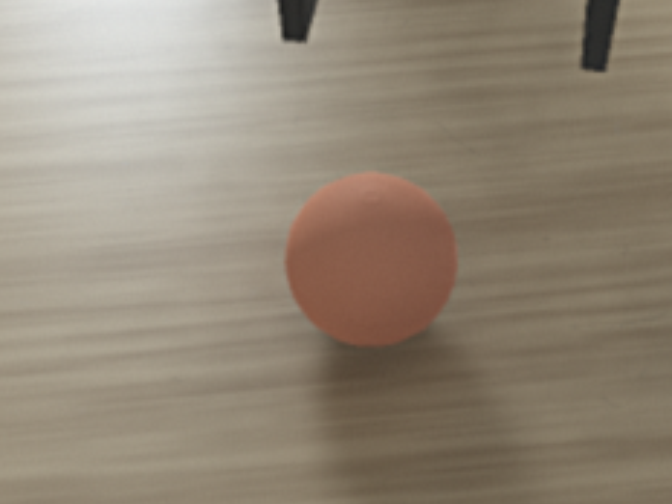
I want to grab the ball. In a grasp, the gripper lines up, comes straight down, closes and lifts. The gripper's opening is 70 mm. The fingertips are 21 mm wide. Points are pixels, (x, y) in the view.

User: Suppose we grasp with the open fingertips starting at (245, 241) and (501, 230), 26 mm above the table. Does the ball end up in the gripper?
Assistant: Yes.
